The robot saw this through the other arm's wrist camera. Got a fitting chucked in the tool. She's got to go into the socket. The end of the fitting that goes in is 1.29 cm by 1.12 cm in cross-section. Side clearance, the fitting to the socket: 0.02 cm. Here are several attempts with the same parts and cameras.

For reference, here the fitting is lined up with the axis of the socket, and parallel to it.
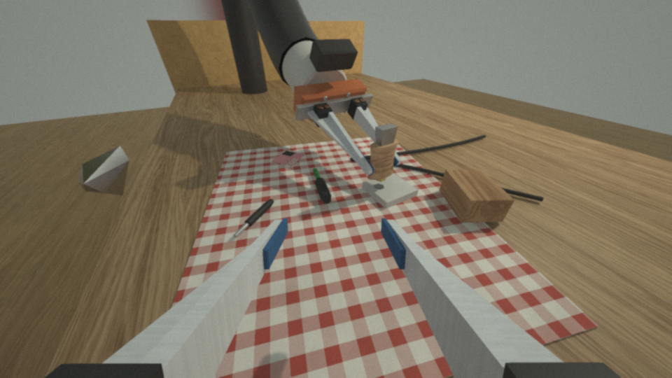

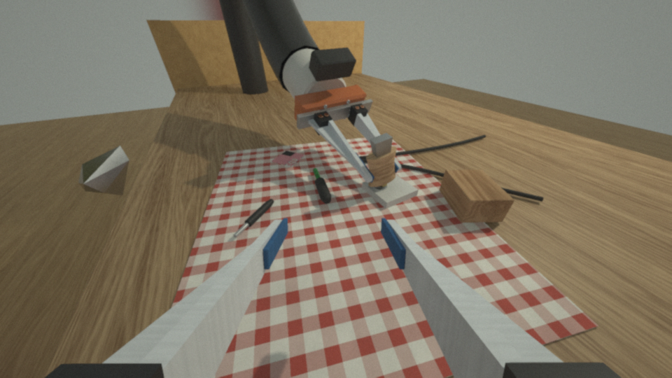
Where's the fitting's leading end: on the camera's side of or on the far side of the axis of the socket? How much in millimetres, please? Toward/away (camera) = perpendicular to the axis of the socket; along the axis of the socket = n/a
2.9 mm to the far side

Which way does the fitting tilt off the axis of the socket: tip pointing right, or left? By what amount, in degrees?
6.7 degrees right

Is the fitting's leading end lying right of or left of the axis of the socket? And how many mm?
3.3 mm right

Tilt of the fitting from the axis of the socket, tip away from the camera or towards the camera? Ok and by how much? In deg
9.2 degrees away

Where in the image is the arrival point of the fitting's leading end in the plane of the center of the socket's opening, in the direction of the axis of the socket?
[381, 185]

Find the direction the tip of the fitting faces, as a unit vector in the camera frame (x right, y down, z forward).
[0.16, 0.72, 0.67]

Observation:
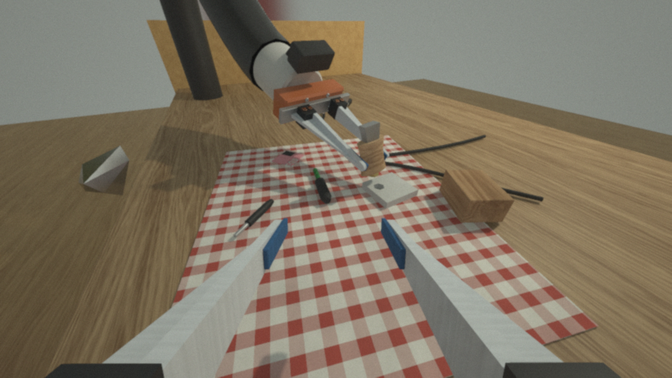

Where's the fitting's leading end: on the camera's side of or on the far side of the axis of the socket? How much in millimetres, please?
10.2 mm to the far side

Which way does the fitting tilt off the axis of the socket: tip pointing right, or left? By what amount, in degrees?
9.5 degrees right

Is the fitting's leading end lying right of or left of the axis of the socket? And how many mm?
7.7 mm left

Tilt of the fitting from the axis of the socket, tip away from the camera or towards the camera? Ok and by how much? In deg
1.0 degrees towards

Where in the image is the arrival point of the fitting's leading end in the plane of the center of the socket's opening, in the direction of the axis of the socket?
[373, 181]

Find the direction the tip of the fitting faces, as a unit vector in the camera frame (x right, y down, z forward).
[0.16, 0.83, 0.53]

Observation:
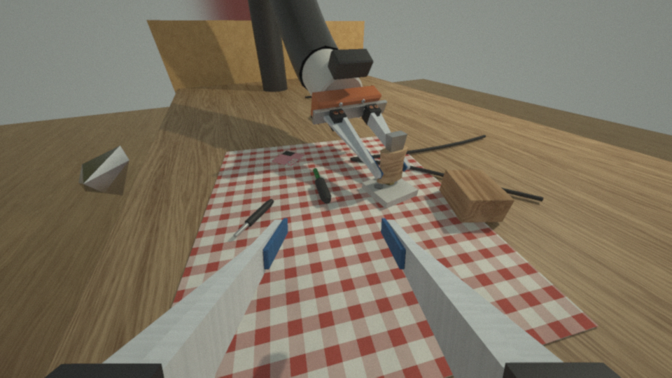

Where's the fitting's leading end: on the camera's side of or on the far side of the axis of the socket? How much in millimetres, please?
10.5 mm to the far side

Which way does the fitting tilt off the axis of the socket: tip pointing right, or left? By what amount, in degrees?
0.0 degrees

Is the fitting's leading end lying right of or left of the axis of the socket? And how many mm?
10.9 mm right

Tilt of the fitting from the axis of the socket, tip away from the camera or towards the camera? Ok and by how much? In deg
0.0 degrees

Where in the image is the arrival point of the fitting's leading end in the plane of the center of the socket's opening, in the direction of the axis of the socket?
[388, 182]

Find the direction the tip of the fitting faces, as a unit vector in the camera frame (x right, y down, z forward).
[0.01, 0.81, 0.58]
